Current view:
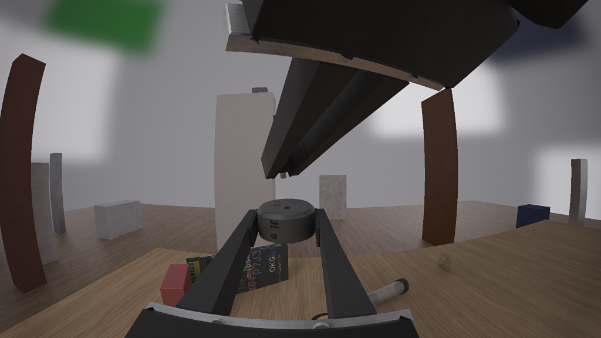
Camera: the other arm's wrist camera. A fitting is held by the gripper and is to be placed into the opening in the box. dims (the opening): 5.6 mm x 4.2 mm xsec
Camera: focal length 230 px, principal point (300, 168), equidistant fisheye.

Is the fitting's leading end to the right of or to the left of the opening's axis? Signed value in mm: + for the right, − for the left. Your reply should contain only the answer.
-2.0
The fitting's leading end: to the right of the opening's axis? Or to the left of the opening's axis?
Left
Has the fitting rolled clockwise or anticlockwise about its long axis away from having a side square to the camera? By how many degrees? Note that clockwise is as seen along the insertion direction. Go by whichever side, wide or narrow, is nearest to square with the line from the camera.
Hard to tell from this view: somewhere between 11° clockwise and 47° anticlockwise. A closer look or another angle would help.
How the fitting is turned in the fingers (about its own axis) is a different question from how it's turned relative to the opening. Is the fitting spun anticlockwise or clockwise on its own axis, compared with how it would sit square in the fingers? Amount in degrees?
Can't tell exactly from this view: probably between 52° clockwise and 6° anticlockwise. A closer look or another angle would help.
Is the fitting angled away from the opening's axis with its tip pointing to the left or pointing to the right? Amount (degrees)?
Unclear from this view: somewhere between 20° left and 11° right. I'd look again from closer, or from another side.
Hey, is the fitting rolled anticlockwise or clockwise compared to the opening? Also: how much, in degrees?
Hard to tell from this view: probably between 37° clockwise and 21° anticlockwise. A closer look or another angle would help.
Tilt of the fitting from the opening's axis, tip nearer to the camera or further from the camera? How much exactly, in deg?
Can't tell exactly from this view: somewhere between 0° and 32° further. A closer look or another angle would help.
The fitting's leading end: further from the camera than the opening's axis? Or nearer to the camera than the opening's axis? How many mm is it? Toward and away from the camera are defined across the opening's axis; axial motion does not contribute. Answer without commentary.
3.7 mm further
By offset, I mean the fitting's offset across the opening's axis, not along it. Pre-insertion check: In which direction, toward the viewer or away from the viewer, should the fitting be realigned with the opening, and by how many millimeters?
Toward the viewer, 3.7 mm
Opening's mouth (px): (287, 207)
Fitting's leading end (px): (283, 177)
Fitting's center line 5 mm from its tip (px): (282, 170)
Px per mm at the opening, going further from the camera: 0.5
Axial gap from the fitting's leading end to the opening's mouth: 19.9 mm
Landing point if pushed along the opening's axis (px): (284, 205)
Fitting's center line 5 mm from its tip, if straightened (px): (283, 169)
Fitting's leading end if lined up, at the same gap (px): (286, 178)
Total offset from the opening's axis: 4.2 mm
